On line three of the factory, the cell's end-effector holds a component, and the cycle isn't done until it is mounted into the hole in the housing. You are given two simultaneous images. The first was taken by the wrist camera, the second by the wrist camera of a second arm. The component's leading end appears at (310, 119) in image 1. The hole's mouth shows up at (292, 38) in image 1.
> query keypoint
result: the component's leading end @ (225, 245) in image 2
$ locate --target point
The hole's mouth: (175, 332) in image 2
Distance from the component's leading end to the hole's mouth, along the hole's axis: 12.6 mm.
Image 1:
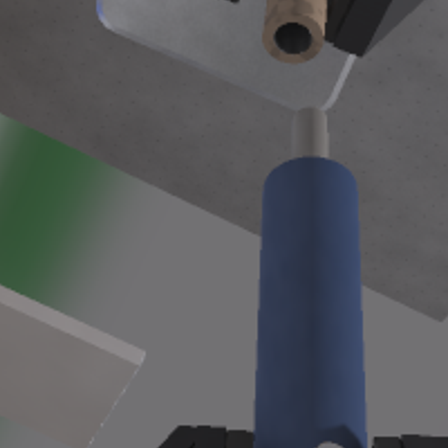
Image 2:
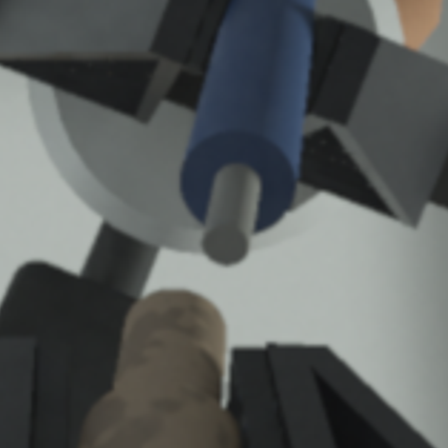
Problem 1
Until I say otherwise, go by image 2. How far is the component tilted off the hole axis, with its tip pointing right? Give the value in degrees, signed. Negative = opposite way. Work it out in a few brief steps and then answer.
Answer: Tip at (225, 245)
50 mm back along its center line: (265, 35)
If it were straight, that would be at (241, 24)
The difference has a component of 25.3 px right
At about 9.18 px/mm, that's 25.3 / 9.18 = 2.8 mm
Its back end leans asin(2.8 / 50) = 3° that way, so its tip points left
So: -3
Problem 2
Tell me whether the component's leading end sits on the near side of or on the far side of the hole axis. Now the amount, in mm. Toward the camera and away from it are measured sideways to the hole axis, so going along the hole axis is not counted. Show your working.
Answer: Tip at (225, 245), hole at (175, 332)
Gap along the axis ≈ 12.6 mm
Pushed straight in, it lands at (219, 332)
Its miss has a component of 4.6 px to the near side
Scale that way ≈ 11.94 px/mm
Offset = 4.6 / 11.94 = 0.4 mm
So: near side, 0.4 mm
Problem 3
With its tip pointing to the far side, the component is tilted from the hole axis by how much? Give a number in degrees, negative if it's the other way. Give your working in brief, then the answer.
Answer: Tip at (225, 245)
50 mm back along its center line: (265, 35)
If it were straight, that would be at (241, 24)
The difference has a component of 8.1 px to the far side
At about 8.66 px/mm, that's 8.1 / 8.66 = 0.9 mm
Its back end leans asin(0.9 / 50) = 1° that way, so its tip points to the near side
So: -1
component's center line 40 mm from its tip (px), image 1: (310, 417)
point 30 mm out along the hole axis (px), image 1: (272, 222)
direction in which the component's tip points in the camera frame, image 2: [-0.20, 0.43, -0.88]
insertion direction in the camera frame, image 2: [-0.15, 0.45, -0.88]
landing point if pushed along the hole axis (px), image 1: (316, 48)
